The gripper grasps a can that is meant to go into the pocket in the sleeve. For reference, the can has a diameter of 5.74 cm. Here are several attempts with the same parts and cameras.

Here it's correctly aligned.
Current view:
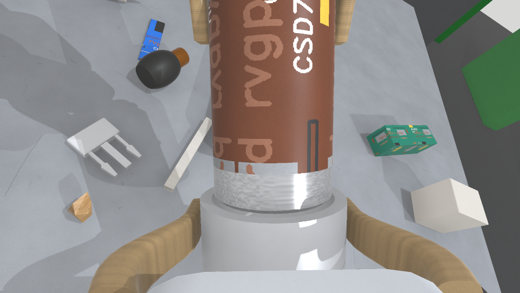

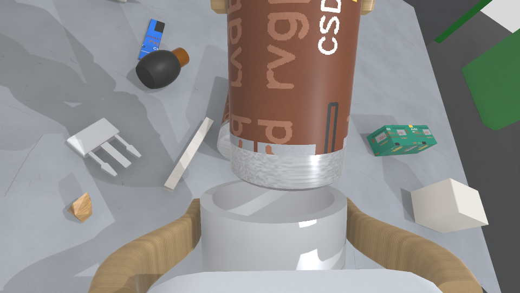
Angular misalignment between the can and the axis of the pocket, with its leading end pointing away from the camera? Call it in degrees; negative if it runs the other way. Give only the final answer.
+9

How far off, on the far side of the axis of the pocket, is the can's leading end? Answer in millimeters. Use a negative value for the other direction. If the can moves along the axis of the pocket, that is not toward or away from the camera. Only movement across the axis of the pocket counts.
+7.2

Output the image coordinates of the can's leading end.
(285, 168)

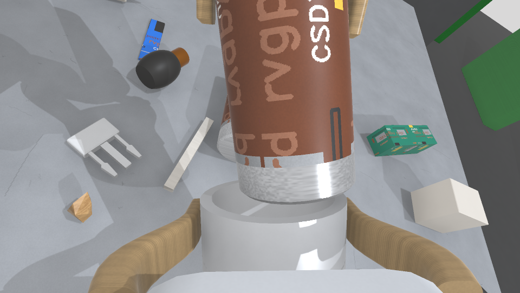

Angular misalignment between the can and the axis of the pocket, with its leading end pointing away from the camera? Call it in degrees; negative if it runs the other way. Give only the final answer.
+4

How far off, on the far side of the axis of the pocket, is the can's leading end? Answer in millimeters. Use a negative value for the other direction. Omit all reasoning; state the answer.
+3.7

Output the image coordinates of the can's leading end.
(295, 183)

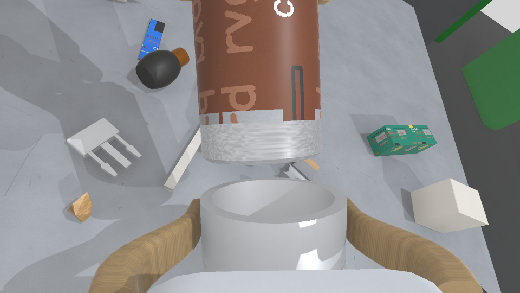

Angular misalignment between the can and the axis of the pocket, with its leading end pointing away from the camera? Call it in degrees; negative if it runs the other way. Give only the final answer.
-1

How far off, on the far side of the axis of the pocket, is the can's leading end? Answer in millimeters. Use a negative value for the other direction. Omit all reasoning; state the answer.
-0.6

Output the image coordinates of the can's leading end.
(261, 155)
